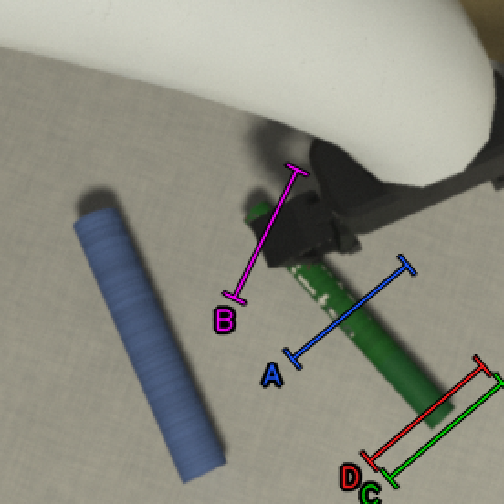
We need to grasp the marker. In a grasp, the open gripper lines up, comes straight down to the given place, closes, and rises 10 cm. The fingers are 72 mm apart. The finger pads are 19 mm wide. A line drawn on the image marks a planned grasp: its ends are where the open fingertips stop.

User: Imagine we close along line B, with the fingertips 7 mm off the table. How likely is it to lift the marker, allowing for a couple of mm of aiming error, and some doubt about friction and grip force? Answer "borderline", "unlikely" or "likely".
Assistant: likely
